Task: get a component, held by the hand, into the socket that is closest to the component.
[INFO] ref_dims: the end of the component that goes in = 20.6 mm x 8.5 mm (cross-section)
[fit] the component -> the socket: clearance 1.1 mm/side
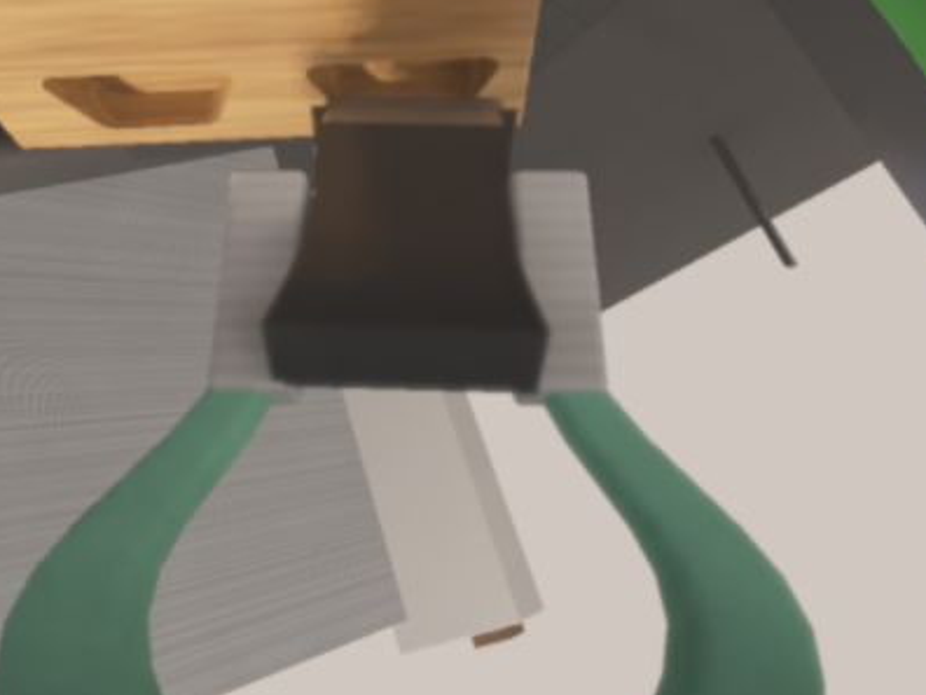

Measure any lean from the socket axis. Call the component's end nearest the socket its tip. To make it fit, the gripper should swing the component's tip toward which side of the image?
Left
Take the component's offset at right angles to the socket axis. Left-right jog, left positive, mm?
1.2 mm
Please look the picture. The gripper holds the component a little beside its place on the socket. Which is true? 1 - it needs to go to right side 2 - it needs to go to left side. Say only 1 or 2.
2
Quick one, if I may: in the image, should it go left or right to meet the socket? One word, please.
left
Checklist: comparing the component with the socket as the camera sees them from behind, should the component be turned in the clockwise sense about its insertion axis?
No
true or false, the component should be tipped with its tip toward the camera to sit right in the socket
true
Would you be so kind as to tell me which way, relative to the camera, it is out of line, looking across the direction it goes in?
Away from the camera
